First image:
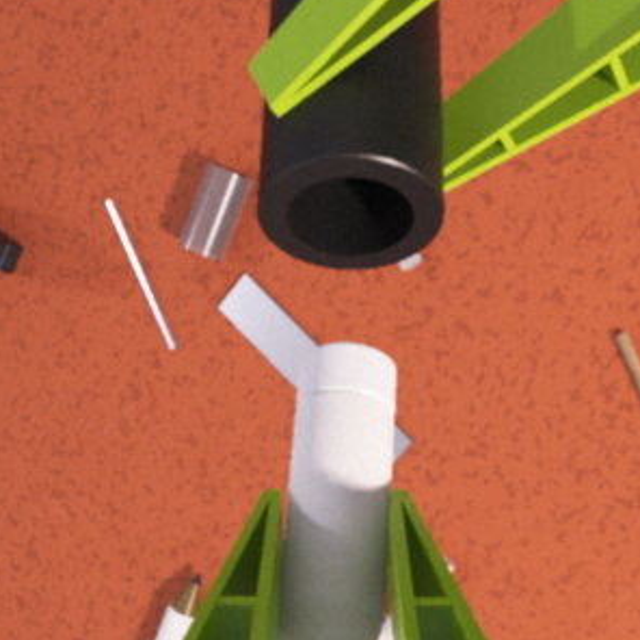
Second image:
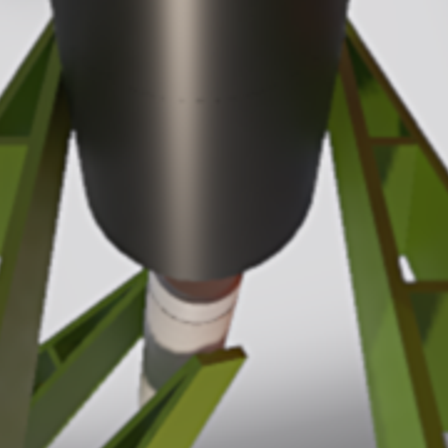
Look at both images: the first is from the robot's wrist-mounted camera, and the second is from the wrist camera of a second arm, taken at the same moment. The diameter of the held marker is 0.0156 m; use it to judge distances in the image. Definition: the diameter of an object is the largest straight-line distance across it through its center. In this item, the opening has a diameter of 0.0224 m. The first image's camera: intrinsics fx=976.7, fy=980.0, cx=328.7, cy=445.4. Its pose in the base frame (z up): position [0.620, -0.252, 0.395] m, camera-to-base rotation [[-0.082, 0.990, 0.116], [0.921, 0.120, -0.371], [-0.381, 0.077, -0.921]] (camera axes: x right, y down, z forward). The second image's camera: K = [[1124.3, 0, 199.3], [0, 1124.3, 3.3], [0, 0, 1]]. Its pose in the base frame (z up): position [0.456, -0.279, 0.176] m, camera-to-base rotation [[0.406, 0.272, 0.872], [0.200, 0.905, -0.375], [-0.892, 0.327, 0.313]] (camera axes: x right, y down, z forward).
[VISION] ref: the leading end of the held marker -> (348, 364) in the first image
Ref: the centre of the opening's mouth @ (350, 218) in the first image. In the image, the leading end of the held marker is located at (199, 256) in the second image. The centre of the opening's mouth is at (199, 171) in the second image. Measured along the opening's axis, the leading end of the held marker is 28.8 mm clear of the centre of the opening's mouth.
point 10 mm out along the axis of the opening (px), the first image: (349, 267)
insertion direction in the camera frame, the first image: [0.03, -0.92, 0.40]
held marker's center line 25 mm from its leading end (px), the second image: (189, 312)
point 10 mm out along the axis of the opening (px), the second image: (199, 202)
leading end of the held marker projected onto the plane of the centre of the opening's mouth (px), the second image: (199, 172)
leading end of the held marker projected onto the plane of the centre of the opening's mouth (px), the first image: (351, 218)

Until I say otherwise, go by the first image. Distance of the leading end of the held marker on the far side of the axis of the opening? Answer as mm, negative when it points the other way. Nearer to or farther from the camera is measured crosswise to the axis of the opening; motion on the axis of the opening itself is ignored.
0

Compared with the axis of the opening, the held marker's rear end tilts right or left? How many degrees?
2 degrees left

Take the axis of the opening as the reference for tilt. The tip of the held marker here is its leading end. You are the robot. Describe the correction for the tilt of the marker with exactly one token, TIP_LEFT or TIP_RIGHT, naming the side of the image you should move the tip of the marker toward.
TIP_LEFT

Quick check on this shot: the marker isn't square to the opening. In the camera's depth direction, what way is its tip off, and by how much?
Away from the camera, 4°

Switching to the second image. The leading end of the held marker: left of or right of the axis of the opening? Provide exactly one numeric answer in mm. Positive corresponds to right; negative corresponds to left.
0
